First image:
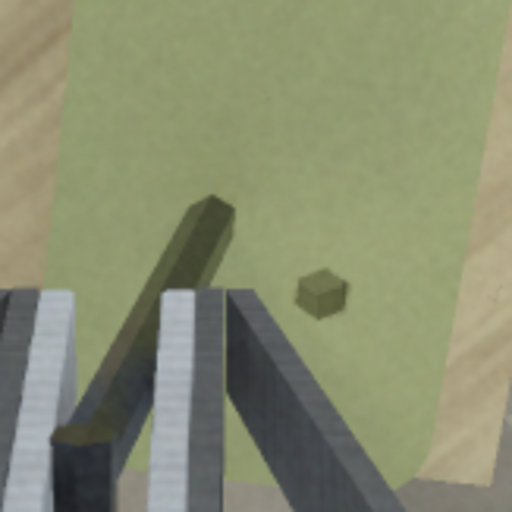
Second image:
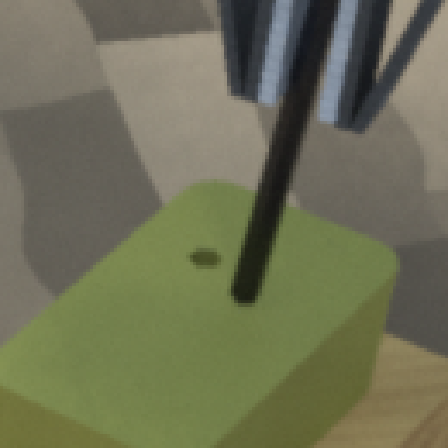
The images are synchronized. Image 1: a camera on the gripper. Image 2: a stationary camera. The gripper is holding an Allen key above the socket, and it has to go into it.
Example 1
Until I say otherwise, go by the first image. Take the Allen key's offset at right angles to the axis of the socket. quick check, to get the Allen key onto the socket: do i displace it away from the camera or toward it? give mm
away from the camera, 6.8 mm

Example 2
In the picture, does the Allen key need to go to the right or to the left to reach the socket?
It needs to go to the right.

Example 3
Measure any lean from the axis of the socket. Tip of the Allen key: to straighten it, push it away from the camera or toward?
Toward

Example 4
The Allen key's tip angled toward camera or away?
away

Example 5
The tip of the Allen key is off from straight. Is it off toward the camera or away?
away

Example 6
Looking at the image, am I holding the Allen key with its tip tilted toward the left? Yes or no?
No

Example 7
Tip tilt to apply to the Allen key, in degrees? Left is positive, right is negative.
+6.3°

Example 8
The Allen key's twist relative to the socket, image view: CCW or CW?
CCW

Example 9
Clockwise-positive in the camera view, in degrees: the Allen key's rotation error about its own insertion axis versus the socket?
-7.5°

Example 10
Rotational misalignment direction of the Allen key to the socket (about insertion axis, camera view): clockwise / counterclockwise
counterclockwise
